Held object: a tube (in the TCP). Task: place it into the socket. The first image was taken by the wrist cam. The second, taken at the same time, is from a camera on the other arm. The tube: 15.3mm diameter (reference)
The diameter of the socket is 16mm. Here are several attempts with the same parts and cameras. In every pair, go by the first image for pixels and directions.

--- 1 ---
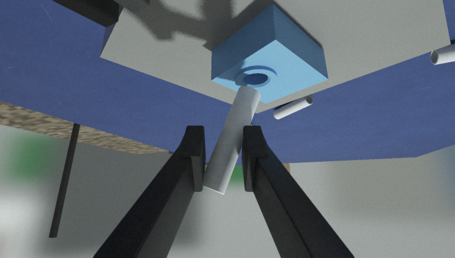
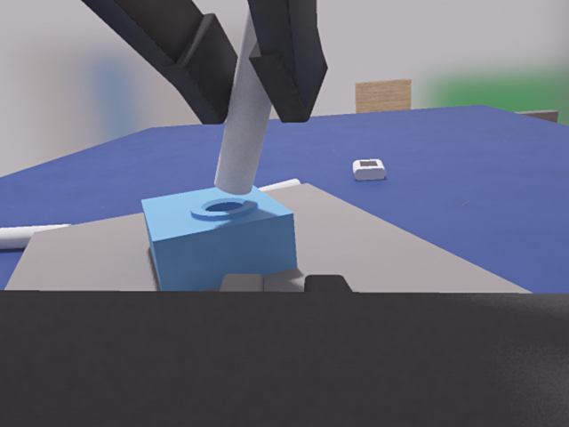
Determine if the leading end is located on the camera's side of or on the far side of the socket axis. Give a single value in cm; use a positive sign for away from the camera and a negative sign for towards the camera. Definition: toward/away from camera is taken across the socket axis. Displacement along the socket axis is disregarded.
0.15
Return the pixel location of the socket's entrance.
(255, 80)

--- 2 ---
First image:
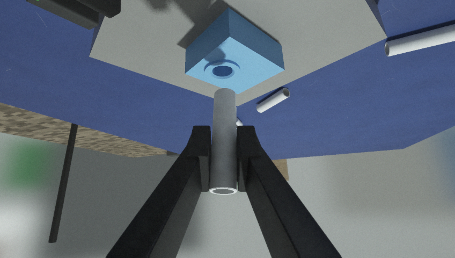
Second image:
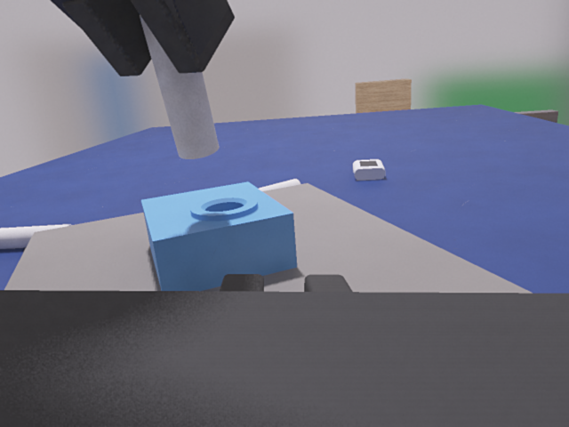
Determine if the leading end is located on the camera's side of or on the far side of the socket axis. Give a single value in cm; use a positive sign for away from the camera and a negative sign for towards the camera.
-0.96
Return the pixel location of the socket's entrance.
(222, 72)

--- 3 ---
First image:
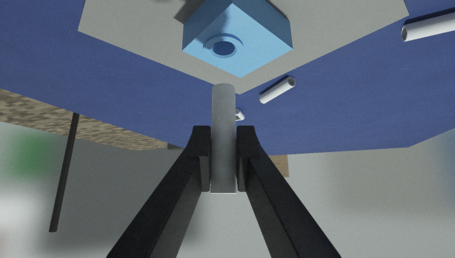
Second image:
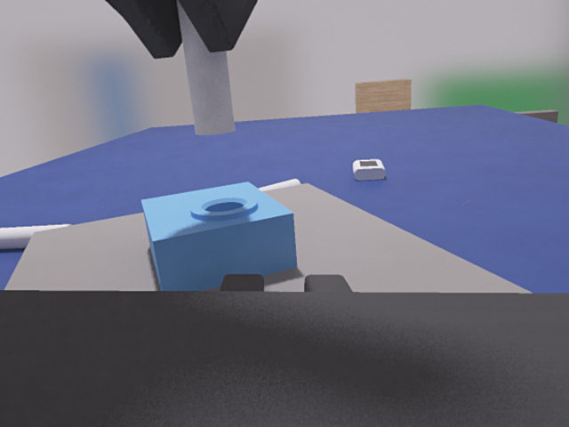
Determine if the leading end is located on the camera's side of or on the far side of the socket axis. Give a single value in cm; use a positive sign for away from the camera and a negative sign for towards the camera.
0.03
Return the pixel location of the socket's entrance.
(223, 50)

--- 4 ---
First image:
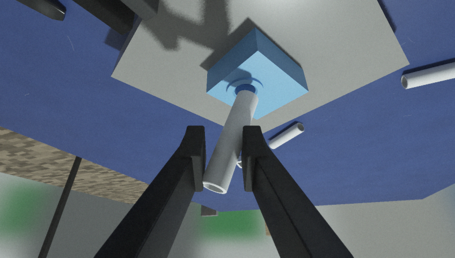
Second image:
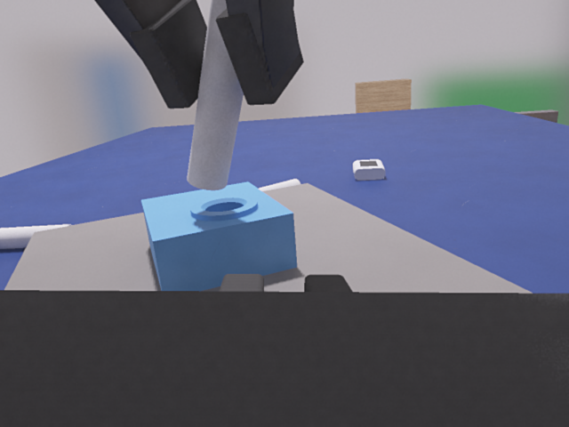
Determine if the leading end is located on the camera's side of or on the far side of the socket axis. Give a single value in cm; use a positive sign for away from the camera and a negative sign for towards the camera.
-0.81
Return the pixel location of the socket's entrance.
(245, 92)

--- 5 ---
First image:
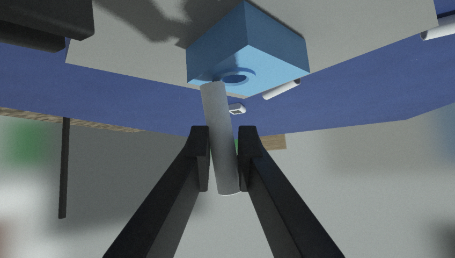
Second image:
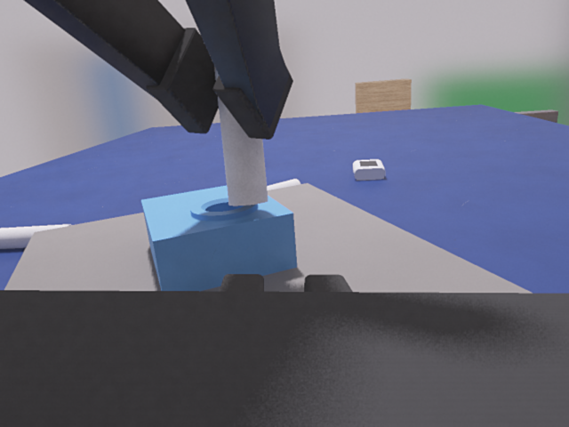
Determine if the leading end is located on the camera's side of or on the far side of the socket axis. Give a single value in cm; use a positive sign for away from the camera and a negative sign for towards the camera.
-0.32
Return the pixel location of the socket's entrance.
(234, 80)

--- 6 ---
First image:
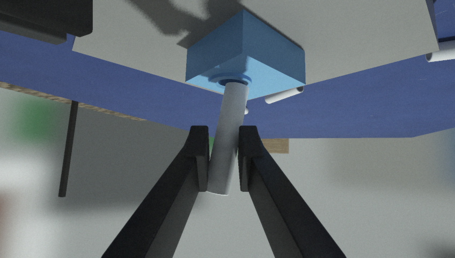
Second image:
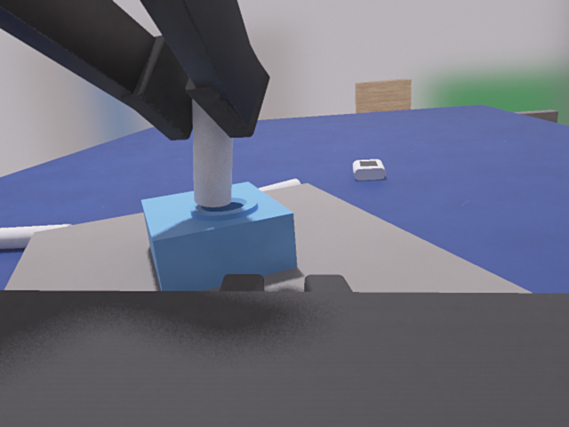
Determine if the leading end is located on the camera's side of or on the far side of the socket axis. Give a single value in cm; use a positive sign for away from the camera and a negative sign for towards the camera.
-0.09
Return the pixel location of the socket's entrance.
(230, 84)
